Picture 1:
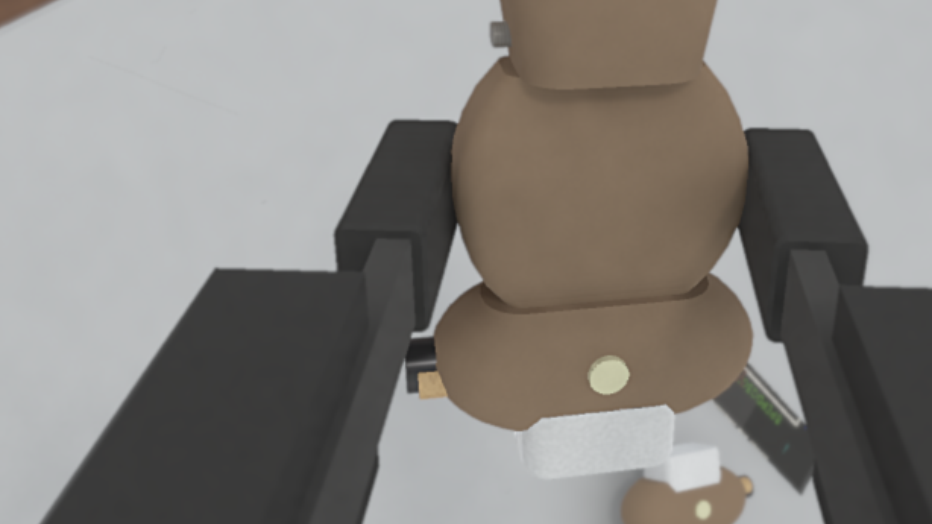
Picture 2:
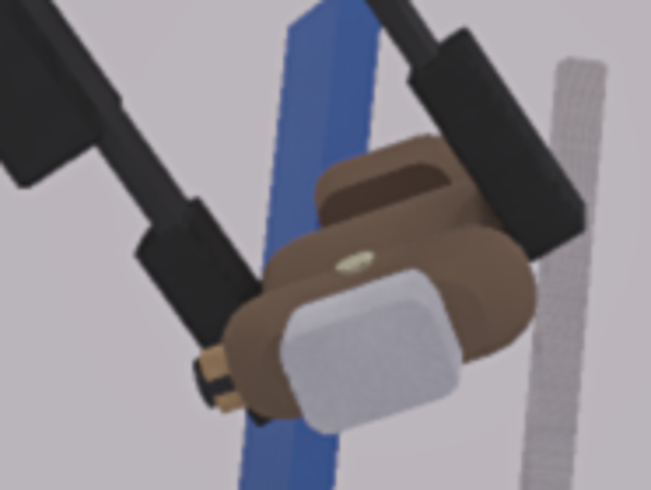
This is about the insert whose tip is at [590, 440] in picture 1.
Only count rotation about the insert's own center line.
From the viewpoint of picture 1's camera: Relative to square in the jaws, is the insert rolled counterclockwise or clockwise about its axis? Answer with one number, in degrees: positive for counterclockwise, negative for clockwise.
13
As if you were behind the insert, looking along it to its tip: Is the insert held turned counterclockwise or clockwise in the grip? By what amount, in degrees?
Counterclockwise, 13°
